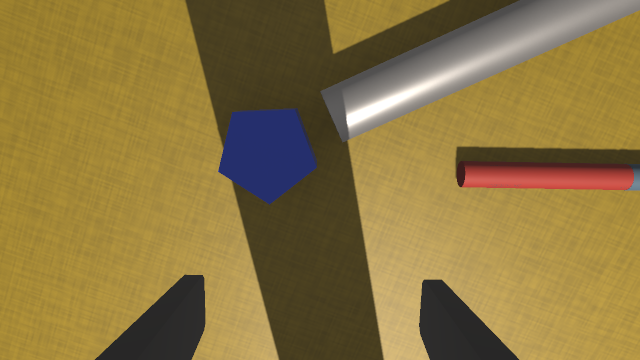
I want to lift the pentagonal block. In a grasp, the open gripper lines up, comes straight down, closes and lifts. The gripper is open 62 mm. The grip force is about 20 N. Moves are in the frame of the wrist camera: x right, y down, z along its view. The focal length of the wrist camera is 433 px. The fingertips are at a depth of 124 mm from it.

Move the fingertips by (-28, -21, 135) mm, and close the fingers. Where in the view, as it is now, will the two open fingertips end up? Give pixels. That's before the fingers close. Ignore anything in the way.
(218, 202) and (322, 204)

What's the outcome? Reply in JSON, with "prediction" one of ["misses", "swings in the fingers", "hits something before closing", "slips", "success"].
{"prediction": "slips"}
